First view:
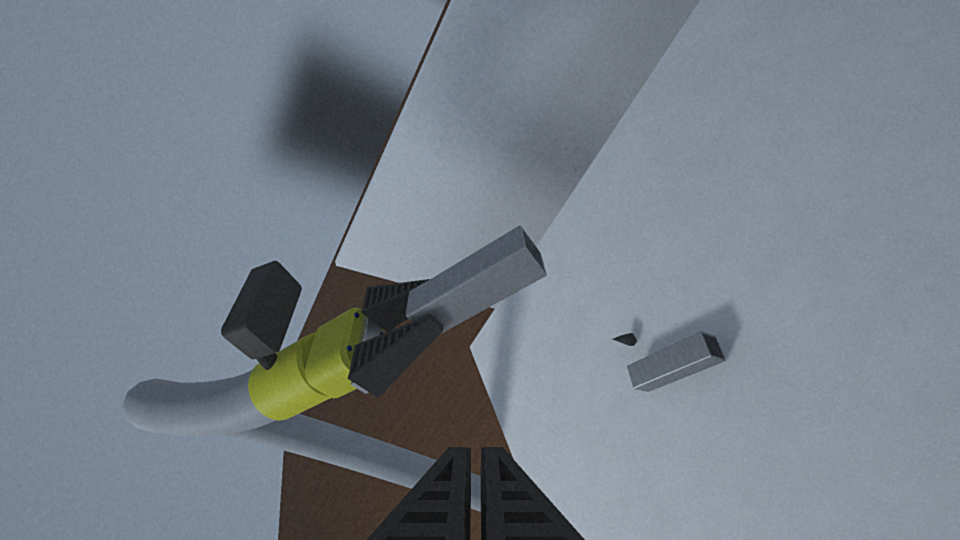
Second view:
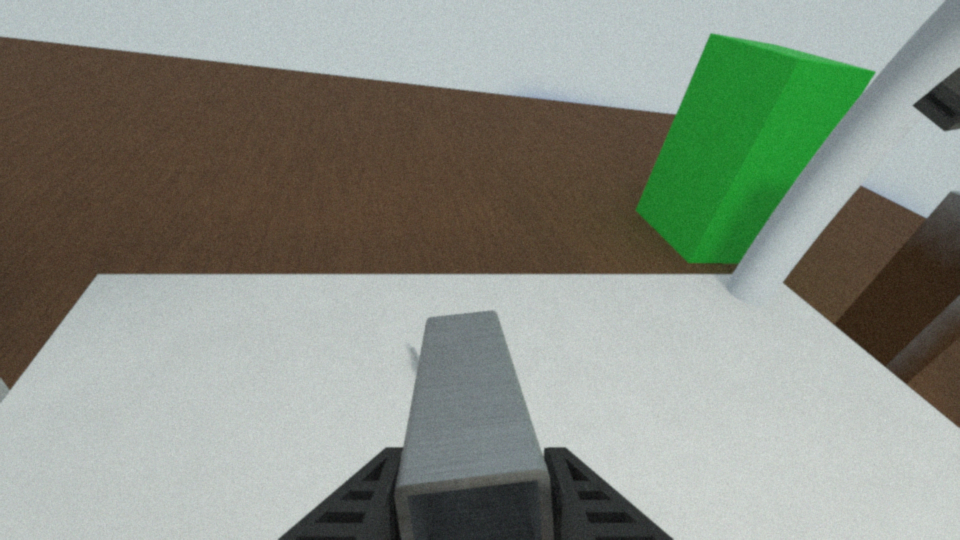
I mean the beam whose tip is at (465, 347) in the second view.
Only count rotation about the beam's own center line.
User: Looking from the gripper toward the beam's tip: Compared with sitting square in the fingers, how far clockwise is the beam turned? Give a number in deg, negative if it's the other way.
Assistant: -6
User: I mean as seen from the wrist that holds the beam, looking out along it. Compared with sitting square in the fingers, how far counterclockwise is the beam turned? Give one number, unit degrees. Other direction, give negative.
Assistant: 6
